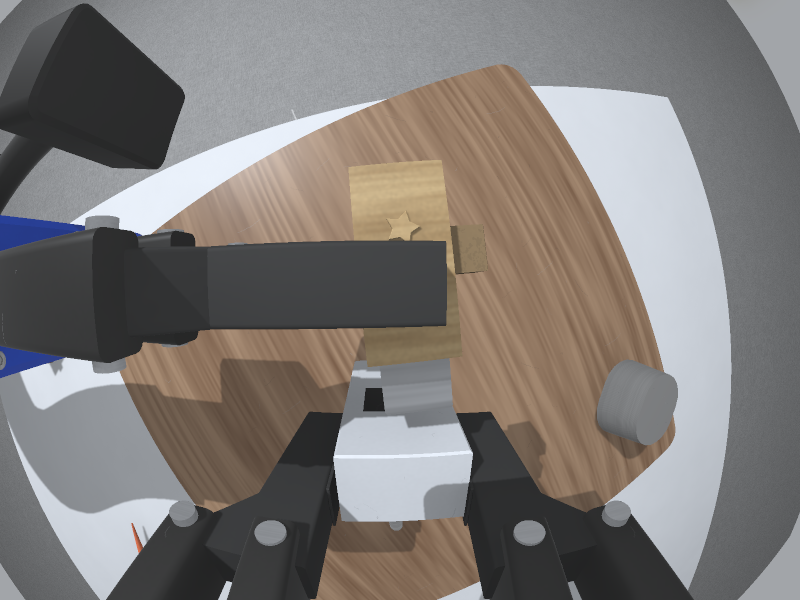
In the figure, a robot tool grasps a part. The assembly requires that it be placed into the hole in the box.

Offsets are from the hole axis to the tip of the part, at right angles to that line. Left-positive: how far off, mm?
-5 mm
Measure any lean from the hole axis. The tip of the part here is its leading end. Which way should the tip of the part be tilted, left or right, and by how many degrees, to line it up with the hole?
Left, 6 degrees
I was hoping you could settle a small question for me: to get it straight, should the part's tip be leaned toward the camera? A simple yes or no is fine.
No
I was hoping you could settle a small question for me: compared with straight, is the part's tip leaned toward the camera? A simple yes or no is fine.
Yes
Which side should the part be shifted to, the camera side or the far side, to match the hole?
The far side, 12 mm.
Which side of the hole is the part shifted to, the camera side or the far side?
The camera side, 12 mm.
